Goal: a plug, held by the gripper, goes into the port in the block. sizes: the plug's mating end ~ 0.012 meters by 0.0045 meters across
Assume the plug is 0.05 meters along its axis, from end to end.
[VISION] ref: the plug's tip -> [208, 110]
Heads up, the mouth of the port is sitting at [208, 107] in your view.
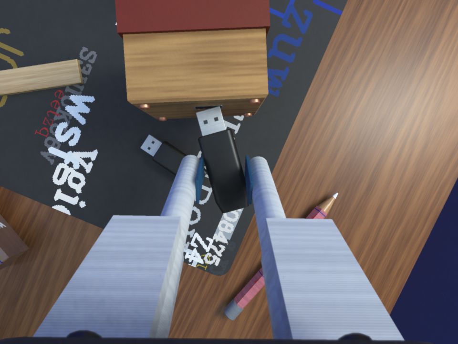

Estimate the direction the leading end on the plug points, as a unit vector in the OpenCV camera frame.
[-0.27, -0.96, -0.04]
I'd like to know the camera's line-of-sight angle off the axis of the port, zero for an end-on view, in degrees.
78 deg
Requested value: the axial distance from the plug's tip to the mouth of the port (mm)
1 mm
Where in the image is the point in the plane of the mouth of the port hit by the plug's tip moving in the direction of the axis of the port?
[207, 107]
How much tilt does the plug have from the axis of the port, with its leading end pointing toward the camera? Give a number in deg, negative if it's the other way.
-1
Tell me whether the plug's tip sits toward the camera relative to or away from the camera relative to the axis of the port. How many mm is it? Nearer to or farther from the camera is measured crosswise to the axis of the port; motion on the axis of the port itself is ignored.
Unclear from this view: somewhere between 4 mm toward and 6 mm away. A closer look or another angle would help.
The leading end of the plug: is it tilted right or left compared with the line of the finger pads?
Left
